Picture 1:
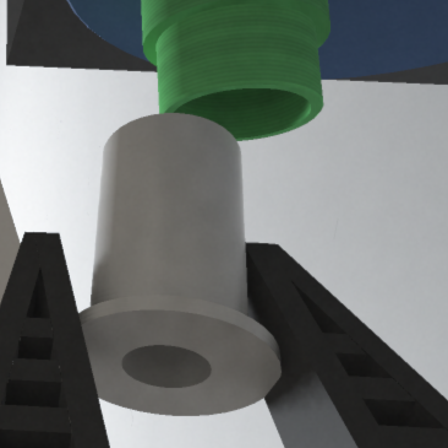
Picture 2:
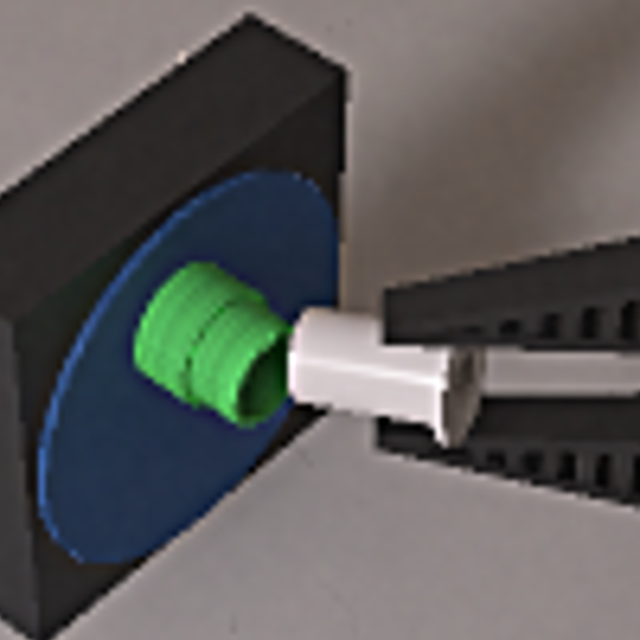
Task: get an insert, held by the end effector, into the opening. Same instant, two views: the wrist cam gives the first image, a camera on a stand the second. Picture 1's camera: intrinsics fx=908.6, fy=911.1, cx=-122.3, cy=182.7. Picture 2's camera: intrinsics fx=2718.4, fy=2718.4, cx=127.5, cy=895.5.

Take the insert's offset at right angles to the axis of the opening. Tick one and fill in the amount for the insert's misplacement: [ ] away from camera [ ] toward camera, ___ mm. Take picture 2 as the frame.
Toward camera, 7.8 mm

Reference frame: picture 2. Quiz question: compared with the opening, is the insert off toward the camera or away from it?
Toward it

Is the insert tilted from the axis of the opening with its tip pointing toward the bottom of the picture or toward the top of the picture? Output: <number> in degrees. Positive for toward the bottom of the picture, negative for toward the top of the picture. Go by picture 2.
21

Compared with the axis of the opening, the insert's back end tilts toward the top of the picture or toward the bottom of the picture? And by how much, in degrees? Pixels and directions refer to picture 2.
21° up

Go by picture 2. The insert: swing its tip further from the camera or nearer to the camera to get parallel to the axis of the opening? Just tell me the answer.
Further
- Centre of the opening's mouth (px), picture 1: (239, 115)
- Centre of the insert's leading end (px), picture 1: (170, 159)
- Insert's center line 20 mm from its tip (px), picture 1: (167, 273)
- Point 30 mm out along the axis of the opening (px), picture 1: (254, 315)
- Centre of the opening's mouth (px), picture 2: (270, 378)
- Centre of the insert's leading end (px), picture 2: (306, 354)
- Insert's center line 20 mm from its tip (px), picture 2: (398, 369)
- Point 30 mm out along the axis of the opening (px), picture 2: (380, 450)
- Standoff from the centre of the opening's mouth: 8.1 mm
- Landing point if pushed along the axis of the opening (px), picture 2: (276, 335)
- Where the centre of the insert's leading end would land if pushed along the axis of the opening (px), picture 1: (167, 107)
